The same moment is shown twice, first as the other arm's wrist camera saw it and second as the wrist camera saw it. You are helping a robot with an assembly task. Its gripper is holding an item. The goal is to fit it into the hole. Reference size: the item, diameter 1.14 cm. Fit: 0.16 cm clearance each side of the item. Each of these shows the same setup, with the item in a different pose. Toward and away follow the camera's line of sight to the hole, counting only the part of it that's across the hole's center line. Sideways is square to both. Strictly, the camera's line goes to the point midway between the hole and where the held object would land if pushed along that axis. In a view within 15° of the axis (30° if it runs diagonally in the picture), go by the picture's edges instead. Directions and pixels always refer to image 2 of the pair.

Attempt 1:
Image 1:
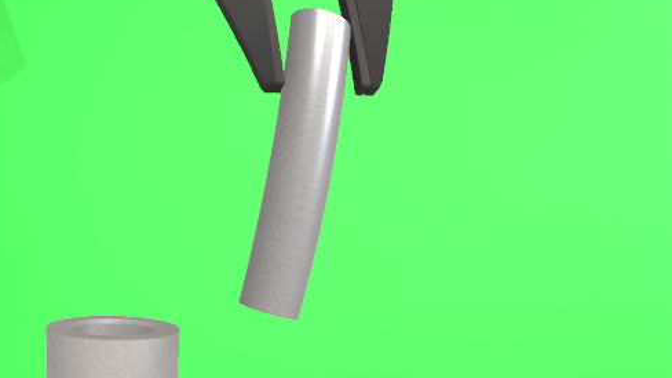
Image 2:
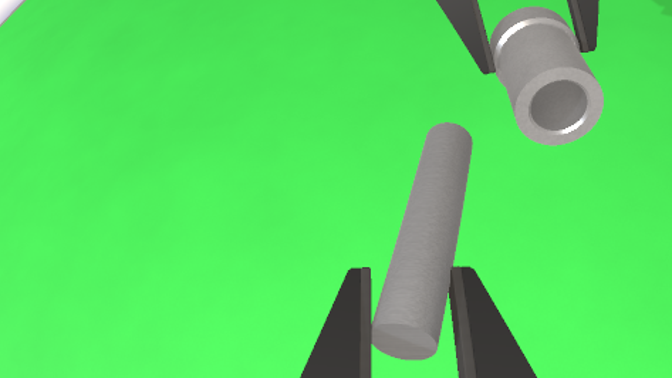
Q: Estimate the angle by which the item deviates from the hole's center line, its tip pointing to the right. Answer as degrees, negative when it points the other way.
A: 10
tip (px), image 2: [449, 142]
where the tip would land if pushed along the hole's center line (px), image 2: [448, 134]
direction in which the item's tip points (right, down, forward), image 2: [0.24, -0.64, 0.73]

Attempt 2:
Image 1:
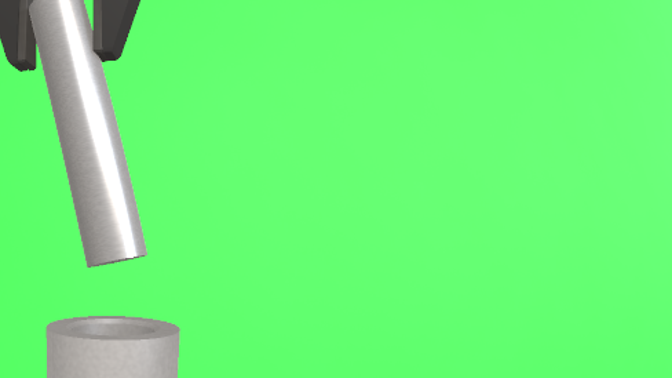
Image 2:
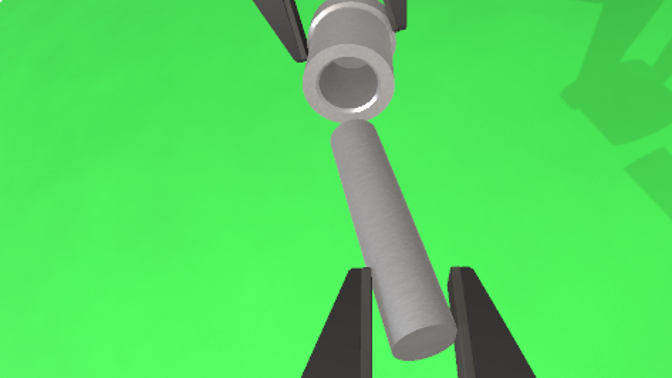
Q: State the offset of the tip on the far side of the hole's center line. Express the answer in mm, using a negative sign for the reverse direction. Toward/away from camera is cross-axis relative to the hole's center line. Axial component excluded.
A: 8.3
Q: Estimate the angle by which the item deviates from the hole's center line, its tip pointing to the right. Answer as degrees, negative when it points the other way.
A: -13
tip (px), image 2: [353, 138]
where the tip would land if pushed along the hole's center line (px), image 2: [354, 114]
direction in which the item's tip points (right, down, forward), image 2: [-0.24, -0.66, 0.71]

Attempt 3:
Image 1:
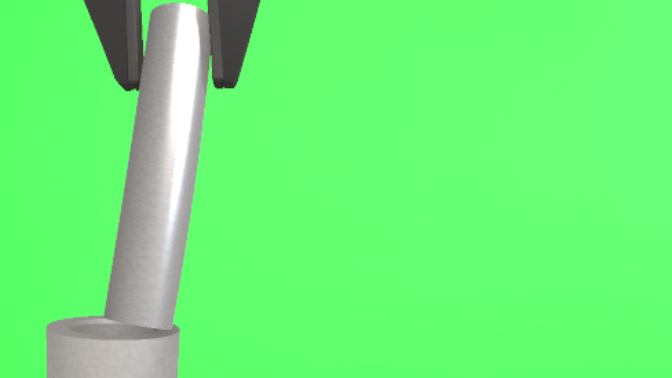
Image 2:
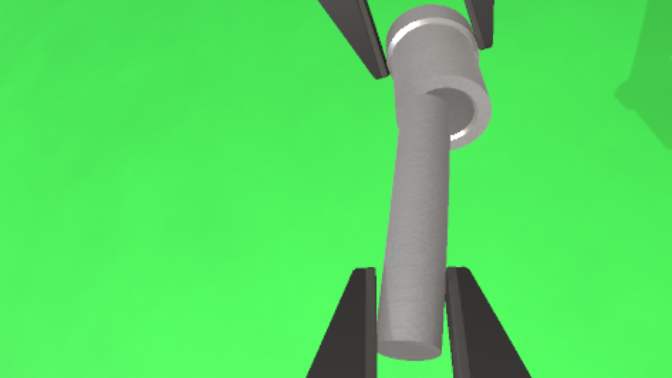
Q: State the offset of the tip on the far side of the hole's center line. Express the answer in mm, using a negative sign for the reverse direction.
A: -2.7
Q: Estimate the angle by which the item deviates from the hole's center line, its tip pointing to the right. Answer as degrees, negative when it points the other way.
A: 8
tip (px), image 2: [425, 112]
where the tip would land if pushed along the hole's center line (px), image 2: [425, 109]
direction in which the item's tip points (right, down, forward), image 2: [0.11, -0.80, 0.59]

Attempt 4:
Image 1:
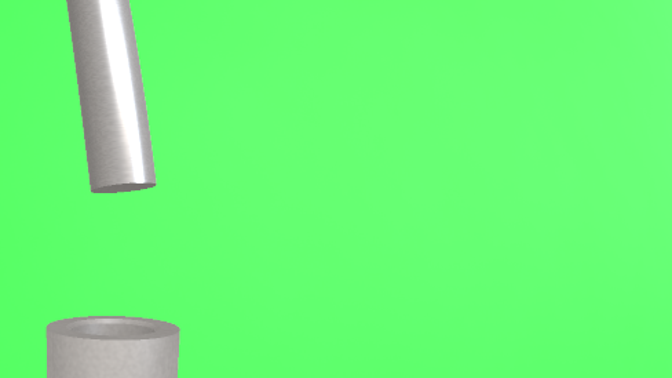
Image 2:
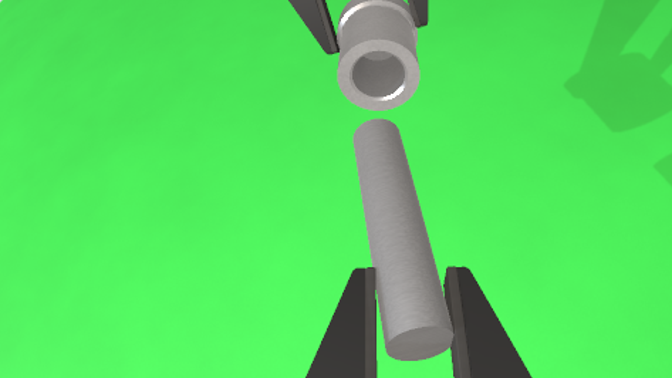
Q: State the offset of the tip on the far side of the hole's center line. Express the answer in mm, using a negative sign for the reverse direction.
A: 3.3
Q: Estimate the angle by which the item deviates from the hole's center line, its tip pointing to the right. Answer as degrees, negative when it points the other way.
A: -7
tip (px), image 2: [376, 138]
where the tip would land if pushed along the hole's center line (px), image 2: [375, 87]
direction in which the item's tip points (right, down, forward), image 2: [-0.12, -0.66, 0.74]

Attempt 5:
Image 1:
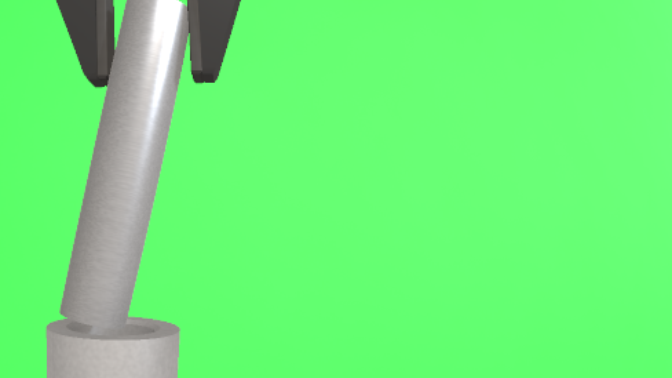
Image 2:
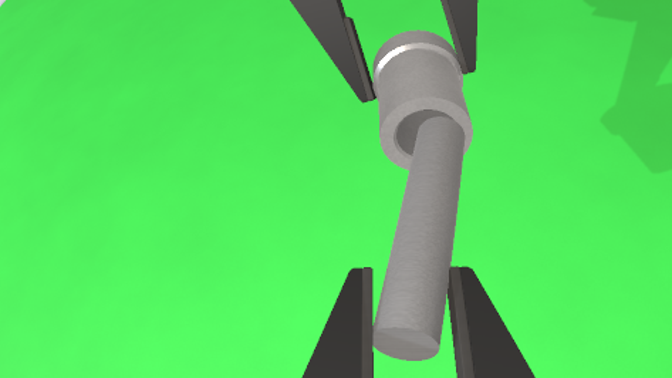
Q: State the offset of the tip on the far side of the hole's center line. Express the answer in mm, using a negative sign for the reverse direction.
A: -0.5
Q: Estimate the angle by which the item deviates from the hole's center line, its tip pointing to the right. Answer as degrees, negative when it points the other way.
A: 12
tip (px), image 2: [441, 136]
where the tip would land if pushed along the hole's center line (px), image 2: [440, 132]
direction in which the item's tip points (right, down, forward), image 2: [0.20, -0.67, 0.71]

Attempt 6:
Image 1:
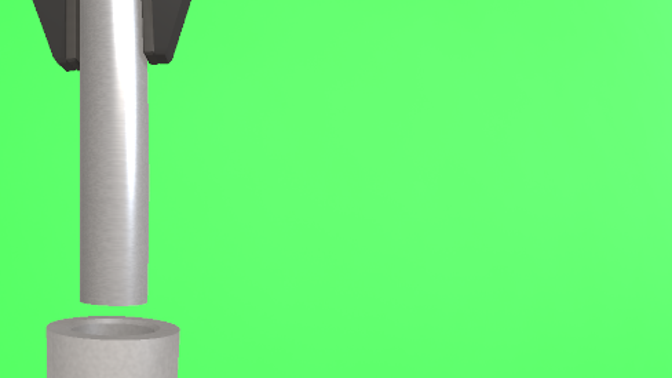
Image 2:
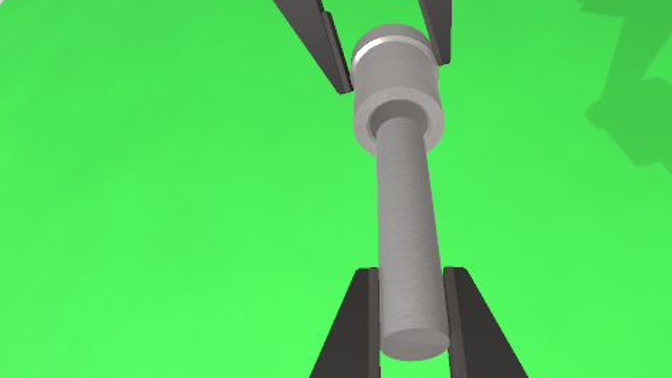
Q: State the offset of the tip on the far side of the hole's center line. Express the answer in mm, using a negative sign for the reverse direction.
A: 0.0
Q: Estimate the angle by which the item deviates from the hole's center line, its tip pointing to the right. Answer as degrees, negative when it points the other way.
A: 0
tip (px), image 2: [399, 136]
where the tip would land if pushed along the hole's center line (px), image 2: [399, 126]
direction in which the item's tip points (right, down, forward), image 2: [-0.01, -0.67, 0.74]
